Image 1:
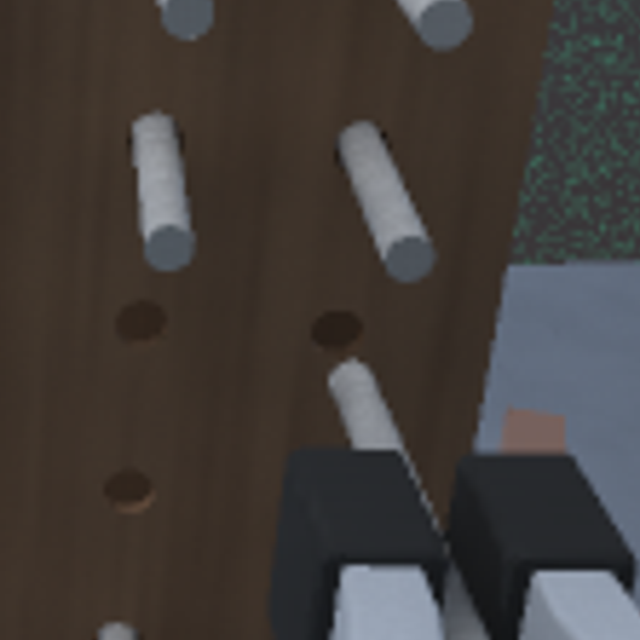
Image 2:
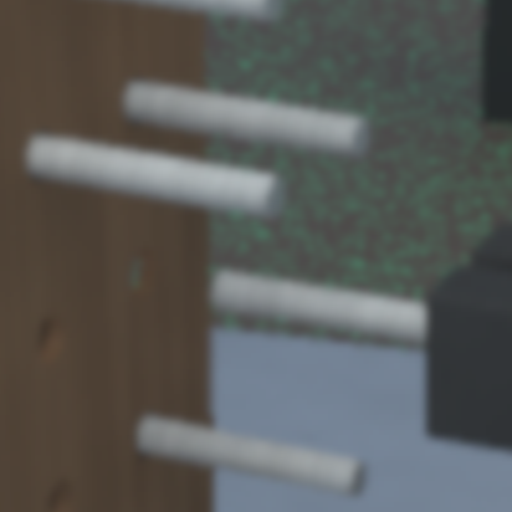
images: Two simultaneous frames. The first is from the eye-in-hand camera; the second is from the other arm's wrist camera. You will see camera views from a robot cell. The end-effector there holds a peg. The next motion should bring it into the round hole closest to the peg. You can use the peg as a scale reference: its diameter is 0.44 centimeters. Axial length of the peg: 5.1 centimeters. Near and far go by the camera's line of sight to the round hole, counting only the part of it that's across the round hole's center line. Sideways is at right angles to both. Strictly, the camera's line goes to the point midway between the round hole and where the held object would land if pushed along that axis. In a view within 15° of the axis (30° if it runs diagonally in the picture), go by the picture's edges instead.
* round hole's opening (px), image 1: (337, 334)
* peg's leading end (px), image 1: (350, 380)
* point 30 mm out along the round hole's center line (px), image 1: (380, 475)
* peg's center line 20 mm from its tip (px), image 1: (392, 480)
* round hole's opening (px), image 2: (143, 273)
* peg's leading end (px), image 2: (221, 290)
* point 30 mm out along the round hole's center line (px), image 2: (372, 316)
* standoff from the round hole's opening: 10.4 mm
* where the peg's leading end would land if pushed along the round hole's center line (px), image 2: (143, 275)
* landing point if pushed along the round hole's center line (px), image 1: (337, 336)

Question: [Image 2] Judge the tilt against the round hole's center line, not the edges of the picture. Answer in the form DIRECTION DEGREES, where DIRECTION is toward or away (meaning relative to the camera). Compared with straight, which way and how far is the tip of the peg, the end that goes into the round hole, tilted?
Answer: toward 3

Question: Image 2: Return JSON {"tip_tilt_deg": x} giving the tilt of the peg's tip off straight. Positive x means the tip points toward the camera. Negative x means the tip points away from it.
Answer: {"tip_tilt_deg": 3}
